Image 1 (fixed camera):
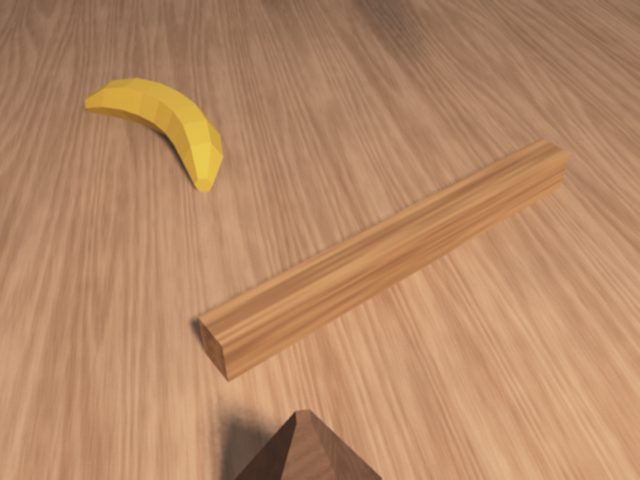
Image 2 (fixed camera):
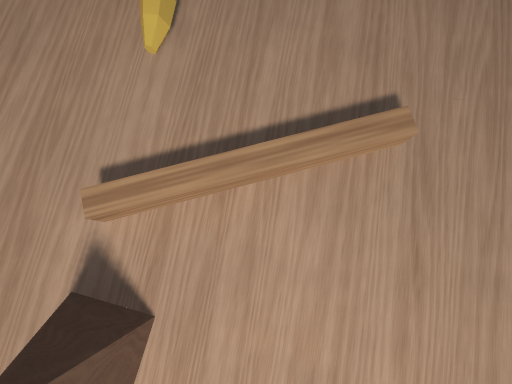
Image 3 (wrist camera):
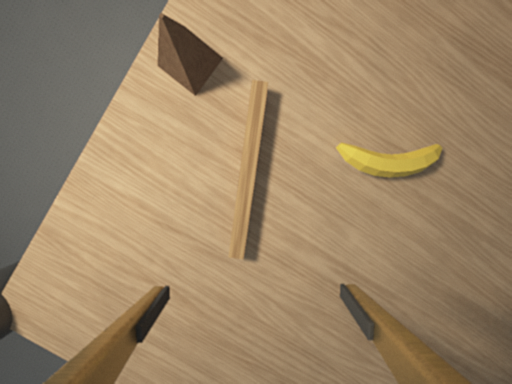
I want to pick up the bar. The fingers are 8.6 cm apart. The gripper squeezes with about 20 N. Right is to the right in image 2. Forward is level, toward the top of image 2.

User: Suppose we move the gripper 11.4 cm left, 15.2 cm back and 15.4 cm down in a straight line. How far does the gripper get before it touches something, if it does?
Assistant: All the way
